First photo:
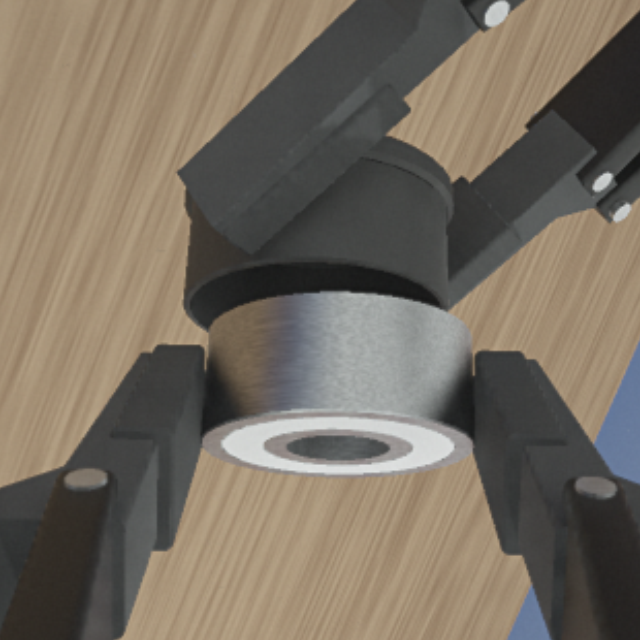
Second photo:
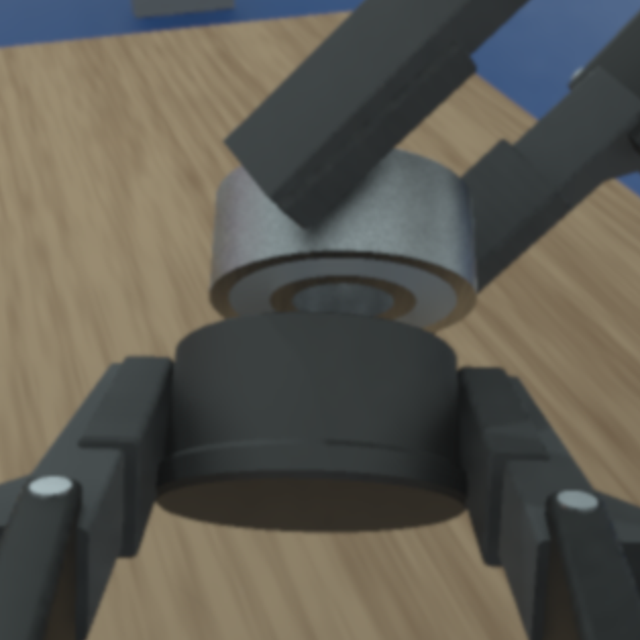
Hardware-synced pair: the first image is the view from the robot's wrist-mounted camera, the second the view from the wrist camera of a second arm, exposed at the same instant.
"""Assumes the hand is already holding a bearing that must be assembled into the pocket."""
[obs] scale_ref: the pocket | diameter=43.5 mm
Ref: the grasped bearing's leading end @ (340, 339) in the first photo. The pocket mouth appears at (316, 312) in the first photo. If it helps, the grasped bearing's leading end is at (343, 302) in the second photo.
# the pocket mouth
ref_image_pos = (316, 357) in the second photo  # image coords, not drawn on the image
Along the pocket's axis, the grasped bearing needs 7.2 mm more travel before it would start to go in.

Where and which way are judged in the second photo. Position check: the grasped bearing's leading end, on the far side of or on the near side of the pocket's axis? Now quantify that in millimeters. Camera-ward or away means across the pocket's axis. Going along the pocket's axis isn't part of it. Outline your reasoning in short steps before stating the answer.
The second photo: leading end at (343, 302), pocket at (316, 357)
The first photo: leading end at (340, 339), pocket at (316, 312)
Let g be the gap along the axis, d the offset away from the second photo's camera, and s the offset to the right in the second photo
s ≈ 4.0 mm
In the second photo it looks 8.9 mm out along the axis: 0.96 g - 0.29 d = 8.9
In the first photo it looks 4.2 mm across the axis (right is positive): -0.89 d - 0.46 s = 4.2
Solving: g = 7.2 mm, d = -6.8 mm
Answer: 6.8 mm to the near side
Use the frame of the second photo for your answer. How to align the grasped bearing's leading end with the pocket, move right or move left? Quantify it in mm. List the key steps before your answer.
Leading end at (343, 302), pocket at (316, 357)
Gap along the axis ≈ 7.2 mm
Pushed straight in, it lands at (342, 345)
Its miss has a component of 24.9 px right
Scale that way ≈ 6.2 px/mm
Offset = 24.9 / 6.2 = 4.0 mm
Answer: 4.0 mm left
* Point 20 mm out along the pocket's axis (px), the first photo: (312, 427)
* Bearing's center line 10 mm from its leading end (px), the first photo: (339, 399)
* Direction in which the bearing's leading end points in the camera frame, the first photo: [0.01, -0.87, 0.50]
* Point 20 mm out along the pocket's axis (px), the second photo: (320, 244)
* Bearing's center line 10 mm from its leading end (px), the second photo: (343, 245)
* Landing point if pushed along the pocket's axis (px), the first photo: (341, 298)
